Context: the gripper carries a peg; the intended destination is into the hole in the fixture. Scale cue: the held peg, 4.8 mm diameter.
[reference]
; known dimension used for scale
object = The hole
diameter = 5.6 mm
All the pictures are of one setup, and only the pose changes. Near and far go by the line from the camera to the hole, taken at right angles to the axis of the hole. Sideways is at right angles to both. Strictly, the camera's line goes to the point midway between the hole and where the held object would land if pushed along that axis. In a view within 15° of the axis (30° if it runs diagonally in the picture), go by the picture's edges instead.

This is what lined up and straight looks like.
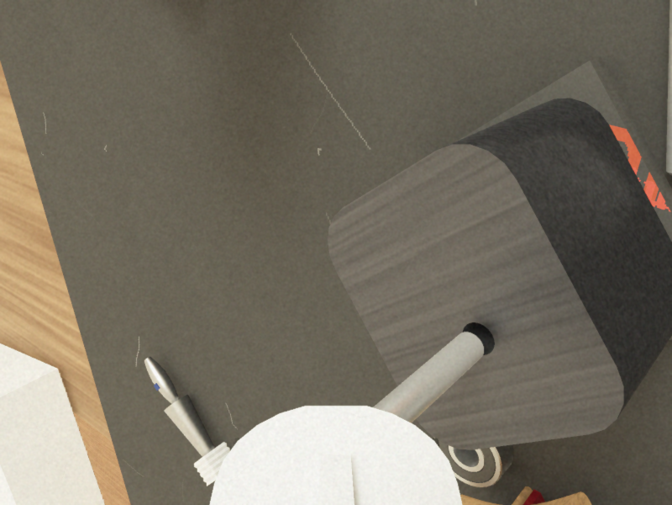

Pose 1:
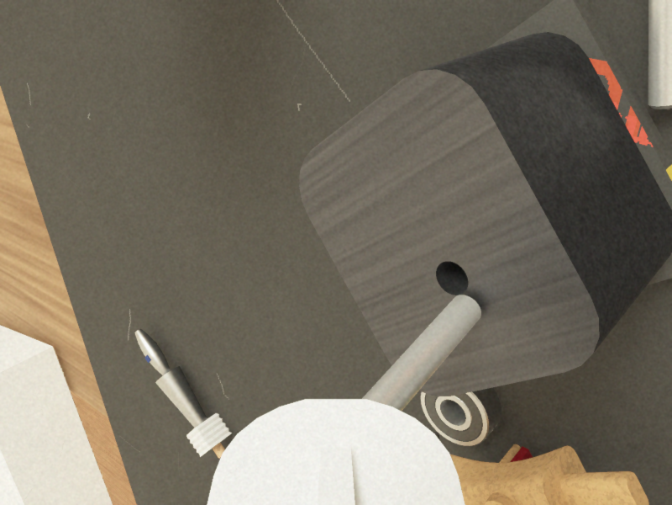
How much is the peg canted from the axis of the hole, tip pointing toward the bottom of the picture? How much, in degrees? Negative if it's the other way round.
-6

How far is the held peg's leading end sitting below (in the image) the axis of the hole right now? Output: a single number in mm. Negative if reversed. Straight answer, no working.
4.8

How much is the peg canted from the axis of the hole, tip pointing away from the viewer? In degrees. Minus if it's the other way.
-5

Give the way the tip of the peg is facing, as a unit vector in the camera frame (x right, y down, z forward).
[0.61, -0.50, 0.62]

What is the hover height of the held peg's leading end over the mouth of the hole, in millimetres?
0.4 mm
